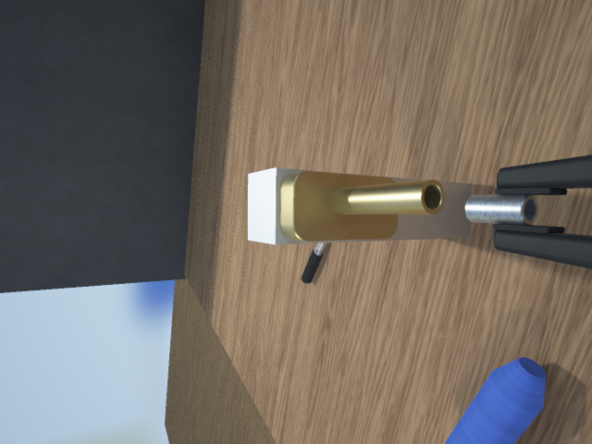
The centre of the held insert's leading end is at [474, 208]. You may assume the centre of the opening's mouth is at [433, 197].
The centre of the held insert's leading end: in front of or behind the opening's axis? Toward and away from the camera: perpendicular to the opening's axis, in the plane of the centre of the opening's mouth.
in front
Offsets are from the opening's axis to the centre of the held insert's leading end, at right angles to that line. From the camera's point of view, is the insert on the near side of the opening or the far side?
The near side.
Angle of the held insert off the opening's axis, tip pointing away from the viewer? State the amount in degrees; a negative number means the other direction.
0
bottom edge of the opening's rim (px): [433, 209]
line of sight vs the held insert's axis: 55°
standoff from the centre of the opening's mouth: 17.8 mm
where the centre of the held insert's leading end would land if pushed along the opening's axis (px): [428, 208]
